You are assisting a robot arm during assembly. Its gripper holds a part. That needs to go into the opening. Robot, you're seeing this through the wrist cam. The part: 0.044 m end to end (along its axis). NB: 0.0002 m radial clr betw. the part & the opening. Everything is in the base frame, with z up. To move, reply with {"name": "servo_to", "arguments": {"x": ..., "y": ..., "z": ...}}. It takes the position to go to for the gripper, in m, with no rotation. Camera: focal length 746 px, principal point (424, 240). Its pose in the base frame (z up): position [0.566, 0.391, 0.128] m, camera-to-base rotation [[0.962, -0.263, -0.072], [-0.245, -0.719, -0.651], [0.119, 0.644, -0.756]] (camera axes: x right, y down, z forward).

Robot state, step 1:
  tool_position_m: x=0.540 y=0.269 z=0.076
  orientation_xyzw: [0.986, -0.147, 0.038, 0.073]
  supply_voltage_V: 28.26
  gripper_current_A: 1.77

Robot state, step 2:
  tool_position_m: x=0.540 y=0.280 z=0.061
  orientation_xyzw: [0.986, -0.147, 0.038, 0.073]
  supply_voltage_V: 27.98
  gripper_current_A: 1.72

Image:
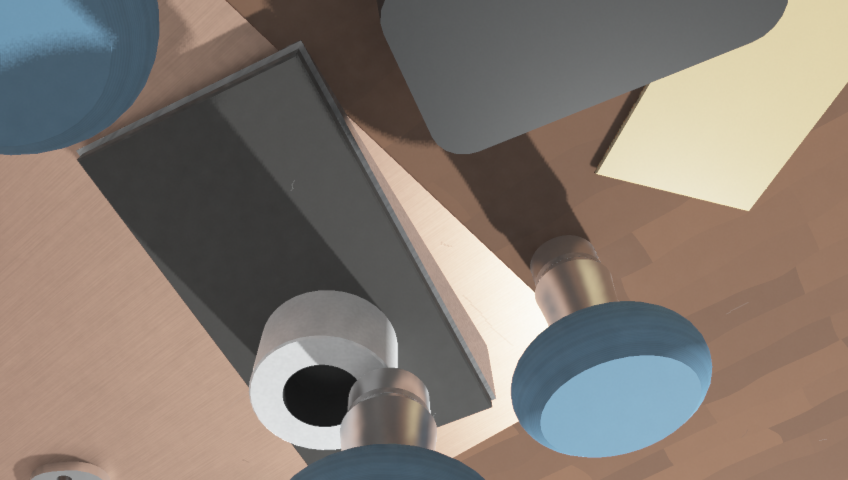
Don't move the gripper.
{"name": "servo_to", "arguments": {"x": 0.540, "y": 0.280, "z": 0.061}}
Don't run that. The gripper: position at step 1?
x=0.540 y=0.269 z=0.076
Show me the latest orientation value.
[0.986, -0.147, 0.038, 0.073]
